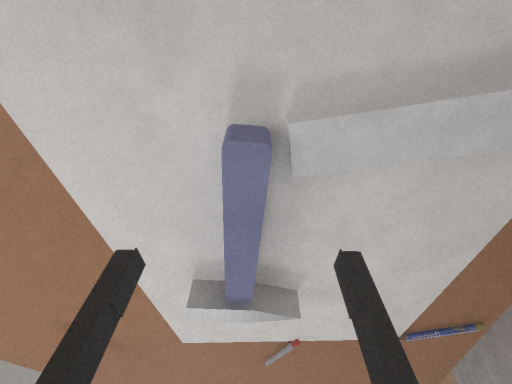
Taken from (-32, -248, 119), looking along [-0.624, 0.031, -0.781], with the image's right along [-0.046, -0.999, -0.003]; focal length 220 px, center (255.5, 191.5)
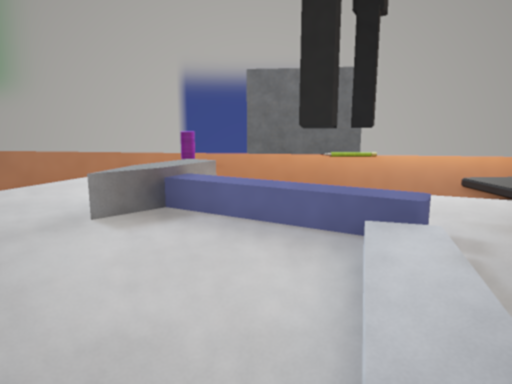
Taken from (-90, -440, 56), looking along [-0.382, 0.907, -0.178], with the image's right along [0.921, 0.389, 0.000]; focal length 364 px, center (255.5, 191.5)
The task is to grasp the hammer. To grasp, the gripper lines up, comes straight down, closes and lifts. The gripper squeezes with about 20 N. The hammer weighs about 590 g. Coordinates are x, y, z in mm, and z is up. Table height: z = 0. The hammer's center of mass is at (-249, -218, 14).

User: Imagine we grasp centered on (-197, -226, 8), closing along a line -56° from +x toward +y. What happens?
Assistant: It swings in the fingers, since they grip too far from its center of mass.
